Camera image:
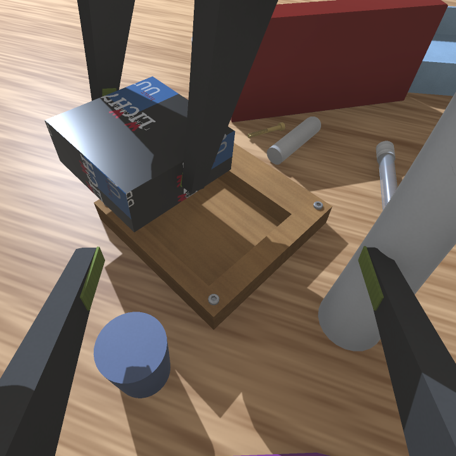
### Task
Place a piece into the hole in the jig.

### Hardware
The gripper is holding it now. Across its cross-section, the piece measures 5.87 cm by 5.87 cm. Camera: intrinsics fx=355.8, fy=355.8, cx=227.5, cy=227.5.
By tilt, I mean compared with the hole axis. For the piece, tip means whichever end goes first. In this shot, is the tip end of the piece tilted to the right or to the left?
It's tilted to the left.
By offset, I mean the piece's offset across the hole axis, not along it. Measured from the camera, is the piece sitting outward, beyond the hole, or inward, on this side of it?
Outward
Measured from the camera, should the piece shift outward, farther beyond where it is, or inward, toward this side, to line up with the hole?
Inward
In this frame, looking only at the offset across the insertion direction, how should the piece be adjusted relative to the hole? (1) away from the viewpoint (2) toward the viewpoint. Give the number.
2
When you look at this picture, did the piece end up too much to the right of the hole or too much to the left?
left
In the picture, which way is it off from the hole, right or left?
left
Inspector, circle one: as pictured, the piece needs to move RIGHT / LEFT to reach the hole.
Right
